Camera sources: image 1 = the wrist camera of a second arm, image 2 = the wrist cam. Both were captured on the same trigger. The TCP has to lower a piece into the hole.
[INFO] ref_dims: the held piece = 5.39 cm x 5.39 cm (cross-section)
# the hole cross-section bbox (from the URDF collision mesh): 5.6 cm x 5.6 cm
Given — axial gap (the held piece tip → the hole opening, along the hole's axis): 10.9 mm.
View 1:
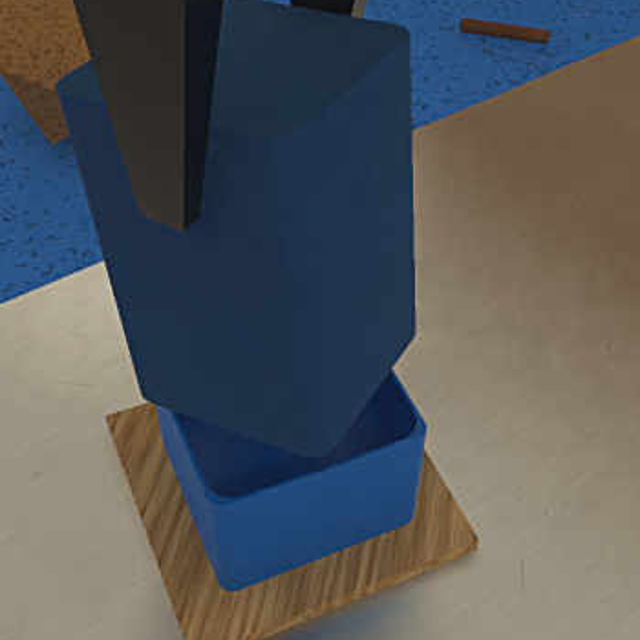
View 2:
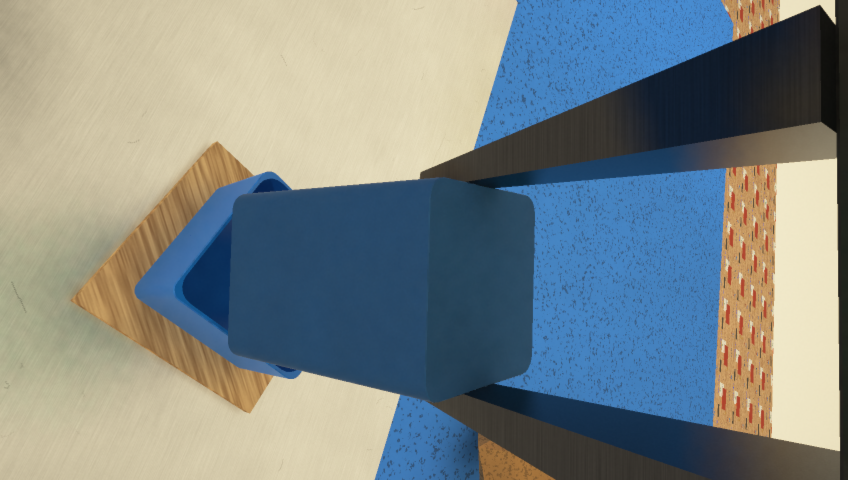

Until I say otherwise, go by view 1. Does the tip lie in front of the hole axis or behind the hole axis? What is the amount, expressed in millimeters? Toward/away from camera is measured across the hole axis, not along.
in front, 0.4 mm

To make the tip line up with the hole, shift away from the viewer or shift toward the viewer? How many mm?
away, 0.4 mm

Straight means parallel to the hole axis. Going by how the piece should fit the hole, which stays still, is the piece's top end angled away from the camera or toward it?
The top end is angled 8 degrees away from the camera.

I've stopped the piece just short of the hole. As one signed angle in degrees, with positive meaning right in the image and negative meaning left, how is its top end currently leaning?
-5°

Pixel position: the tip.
(282, 359)

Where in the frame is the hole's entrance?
(283, 385)

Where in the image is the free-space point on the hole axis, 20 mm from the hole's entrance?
(281, 334)

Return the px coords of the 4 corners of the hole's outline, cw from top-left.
(147, 342), (338, 288), (425, 431), (215, 506)

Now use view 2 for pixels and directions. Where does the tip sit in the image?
(296, 273)

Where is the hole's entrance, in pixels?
(282, 275)

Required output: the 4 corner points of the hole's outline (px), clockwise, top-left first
(269, 171), (364, 262), (294, 378), (173, 291)

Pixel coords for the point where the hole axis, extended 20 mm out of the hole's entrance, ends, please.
(310, 273)

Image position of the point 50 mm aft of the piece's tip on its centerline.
(401, 280)

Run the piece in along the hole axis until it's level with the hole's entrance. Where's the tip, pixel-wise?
(281, 274)

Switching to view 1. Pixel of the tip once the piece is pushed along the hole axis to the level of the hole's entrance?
(283, 387)

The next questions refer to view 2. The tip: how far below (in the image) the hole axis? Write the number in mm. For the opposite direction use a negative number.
-0.3
